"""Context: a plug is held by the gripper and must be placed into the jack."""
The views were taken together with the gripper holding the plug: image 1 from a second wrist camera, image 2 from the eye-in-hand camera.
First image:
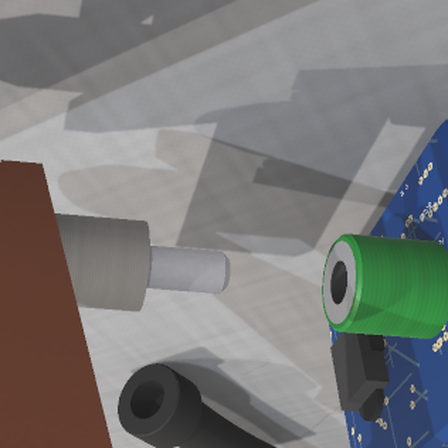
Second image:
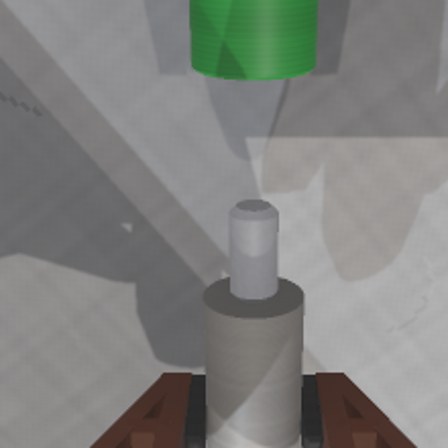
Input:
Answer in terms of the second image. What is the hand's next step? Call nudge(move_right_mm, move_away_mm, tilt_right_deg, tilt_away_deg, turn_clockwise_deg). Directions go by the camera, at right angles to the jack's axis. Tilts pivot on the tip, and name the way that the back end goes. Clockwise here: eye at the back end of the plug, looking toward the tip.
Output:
nudge(0.0, 0.0, 0, 0, 0)
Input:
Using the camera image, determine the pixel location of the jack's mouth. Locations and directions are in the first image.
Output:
[339, 282]
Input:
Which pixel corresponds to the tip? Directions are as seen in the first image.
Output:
[226, 273]
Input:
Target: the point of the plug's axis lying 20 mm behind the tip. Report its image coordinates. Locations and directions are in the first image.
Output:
[71, 260]
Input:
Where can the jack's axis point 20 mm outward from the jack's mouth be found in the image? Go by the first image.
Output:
[186, 270]
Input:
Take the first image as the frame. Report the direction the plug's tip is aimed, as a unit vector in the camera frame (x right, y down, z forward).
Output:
[1.00, 0.08, 0.06]
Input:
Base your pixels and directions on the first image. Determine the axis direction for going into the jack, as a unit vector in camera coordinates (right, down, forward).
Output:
[1.00, 0.08, 0.06]
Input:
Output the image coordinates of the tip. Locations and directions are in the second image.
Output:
[253, 205]
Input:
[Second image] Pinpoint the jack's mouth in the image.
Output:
[253, 68]
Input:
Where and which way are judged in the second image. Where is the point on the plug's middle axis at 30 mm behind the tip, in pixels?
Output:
[253, 431]
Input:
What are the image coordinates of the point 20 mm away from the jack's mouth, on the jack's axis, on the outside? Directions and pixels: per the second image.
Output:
[253, 248]
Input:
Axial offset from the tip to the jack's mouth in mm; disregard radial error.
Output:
14.8 mm
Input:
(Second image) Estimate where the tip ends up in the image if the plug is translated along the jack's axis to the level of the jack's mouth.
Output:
[253, 68]
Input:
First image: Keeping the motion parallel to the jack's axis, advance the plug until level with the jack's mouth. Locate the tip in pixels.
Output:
[339, 282]
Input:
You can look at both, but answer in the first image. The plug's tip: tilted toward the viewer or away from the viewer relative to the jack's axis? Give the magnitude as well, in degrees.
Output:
0 deg
